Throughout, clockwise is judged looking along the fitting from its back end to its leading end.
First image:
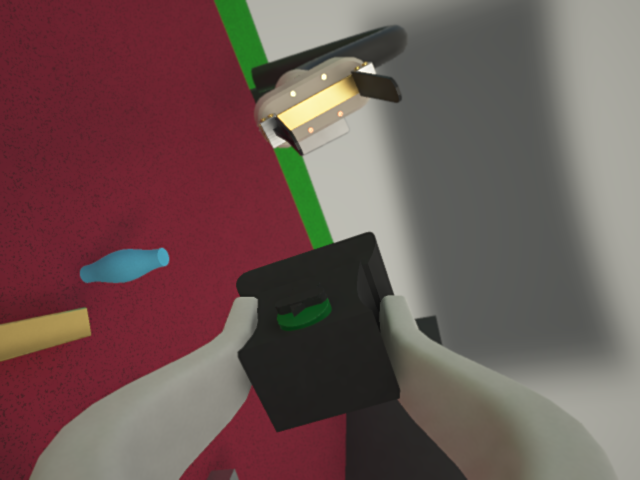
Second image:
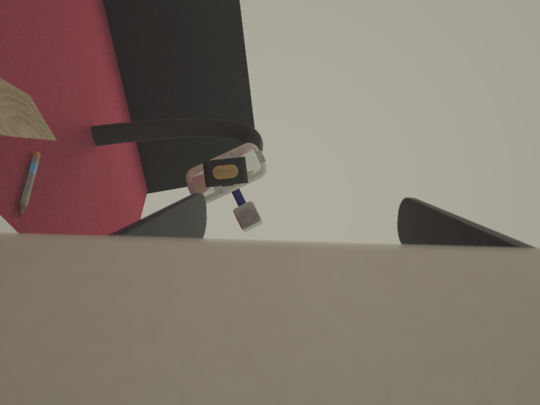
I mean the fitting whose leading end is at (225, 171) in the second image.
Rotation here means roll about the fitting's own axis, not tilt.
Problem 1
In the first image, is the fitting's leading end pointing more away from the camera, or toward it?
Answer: away

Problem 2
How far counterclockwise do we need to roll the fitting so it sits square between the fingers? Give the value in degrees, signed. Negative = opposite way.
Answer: -19

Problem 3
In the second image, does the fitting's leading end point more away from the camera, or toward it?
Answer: toward
